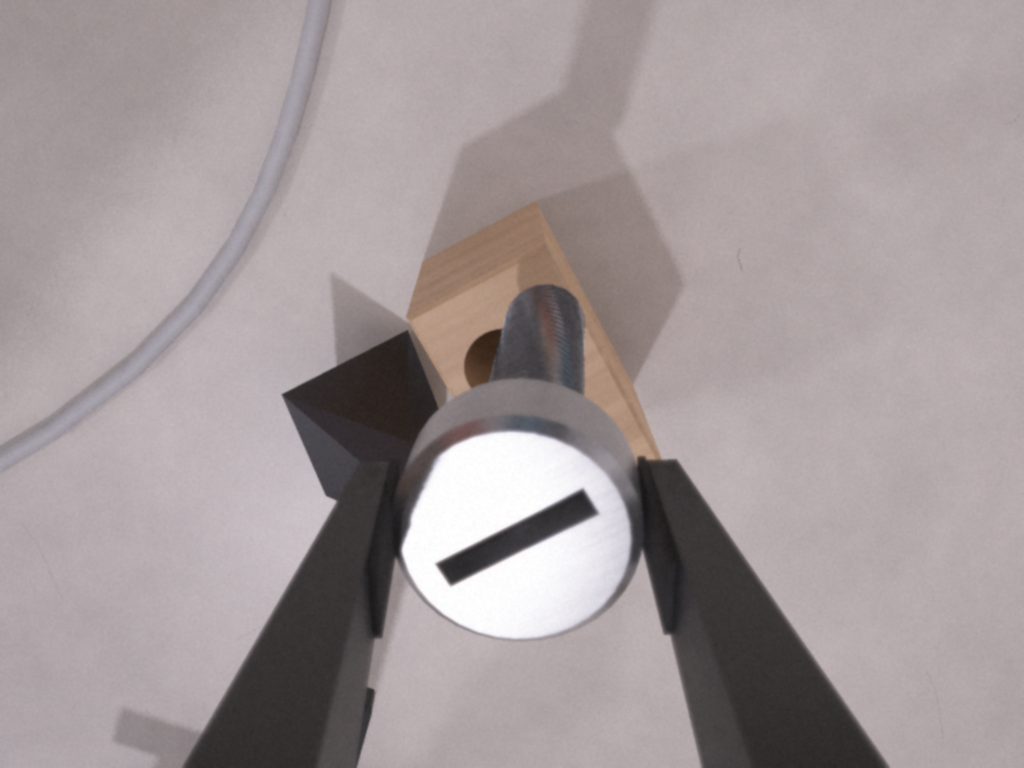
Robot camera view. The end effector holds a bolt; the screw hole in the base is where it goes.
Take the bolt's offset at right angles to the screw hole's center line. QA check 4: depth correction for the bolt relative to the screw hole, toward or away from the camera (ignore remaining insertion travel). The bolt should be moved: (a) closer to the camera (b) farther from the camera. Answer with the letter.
b
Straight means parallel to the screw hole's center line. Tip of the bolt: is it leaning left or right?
Right.
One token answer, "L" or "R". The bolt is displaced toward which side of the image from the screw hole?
R
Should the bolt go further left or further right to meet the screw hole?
left
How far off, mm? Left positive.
-11.8 mm
